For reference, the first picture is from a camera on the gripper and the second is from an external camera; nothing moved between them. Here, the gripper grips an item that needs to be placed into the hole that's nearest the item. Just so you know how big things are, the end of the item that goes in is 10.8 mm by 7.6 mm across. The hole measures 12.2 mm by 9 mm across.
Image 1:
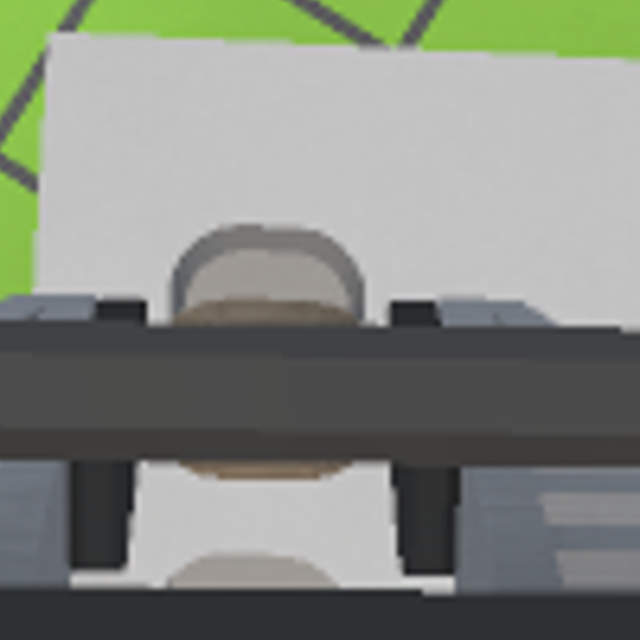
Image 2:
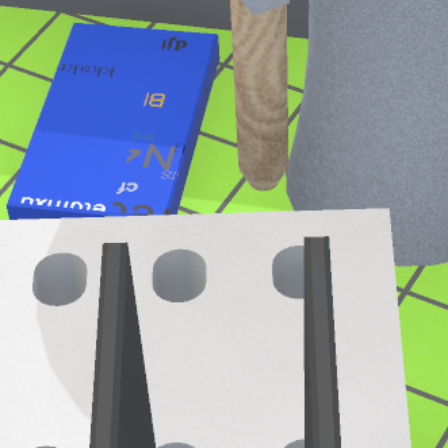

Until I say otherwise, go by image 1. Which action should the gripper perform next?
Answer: Shift the item 5 mm toward the top of the picture. Then slide it straight in.
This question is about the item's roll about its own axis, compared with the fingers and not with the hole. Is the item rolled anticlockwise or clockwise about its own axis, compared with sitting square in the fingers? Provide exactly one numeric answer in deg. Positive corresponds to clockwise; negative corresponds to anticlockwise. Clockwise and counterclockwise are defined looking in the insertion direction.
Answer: 0
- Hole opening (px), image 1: (267, 299)
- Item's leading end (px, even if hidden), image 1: (265, 388)
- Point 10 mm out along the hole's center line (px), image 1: (267, 294)
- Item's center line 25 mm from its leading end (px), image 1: (265, 389)
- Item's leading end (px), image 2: (263, 176)
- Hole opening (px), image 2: (299, 271)
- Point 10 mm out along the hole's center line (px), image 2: (299, 228)
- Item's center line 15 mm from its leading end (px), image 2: (261, 100)
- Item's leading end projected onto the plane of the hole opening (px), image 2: (266, 273)
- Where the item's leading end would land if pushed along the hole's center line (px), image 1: (265, 388)
